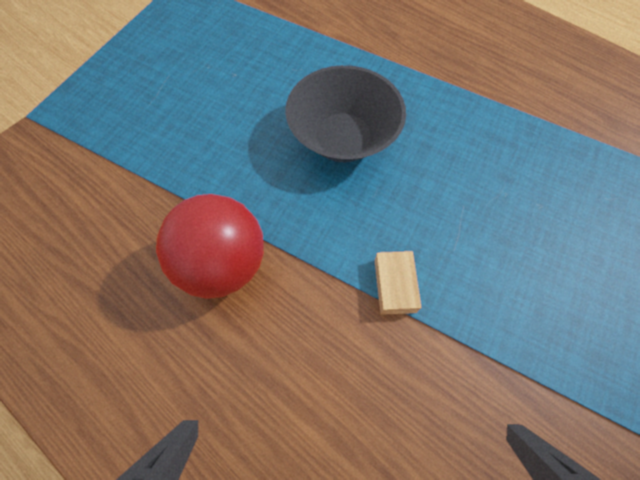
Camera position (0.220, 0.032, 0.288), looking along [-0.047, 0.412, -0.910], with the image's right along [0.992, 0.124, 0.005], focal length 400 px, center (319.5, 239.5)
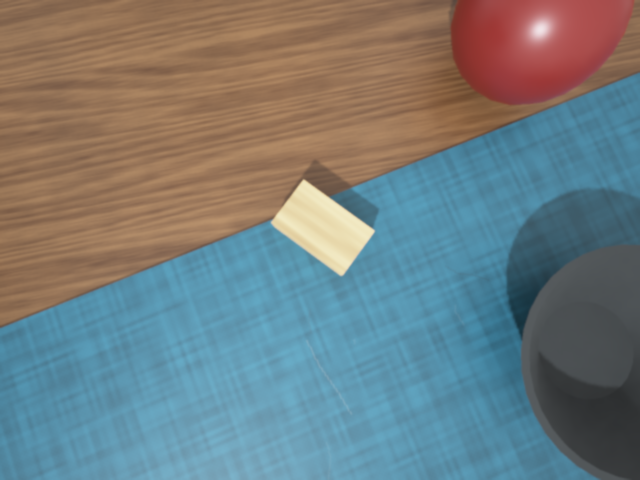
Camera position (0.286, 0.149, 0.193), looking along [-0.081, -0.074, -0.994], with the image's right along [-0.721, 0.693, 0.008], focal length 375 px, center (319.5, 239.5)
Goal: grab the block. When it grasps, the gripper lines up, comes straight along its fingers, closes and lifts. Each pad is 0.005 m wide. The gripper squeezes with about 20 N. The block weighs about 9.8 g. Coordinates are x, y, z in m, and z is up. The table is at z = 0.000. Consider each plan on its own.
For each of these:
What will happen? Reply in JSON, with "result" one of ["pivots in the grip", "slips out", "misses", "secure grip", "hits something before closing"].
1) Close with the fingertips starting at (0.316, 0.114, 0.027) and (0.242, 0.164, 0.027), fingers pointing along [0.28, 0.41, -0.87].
{"result": "misses"}
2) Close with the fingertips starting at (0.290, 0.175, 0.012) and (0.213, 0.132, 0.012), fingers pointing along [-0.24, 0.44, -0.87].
{"result": "slips out"}
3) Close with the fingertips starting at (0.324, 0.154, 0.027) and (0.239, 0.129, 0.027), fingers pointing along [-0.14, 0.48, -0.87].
{"result": "misses"}
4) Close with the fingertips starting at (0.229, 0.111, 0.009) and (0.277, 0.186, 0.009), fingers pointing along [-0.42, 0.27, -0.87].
{"result": "slips out"}
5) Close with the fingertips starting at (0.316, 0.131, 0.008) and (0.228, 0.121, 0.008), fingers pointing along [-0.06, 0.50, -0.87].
{"result": "secure grip"}
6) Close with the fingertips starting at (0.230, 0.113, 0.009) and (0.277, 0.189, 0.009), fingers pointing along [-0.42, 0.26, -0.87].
{"result": "slips out"}
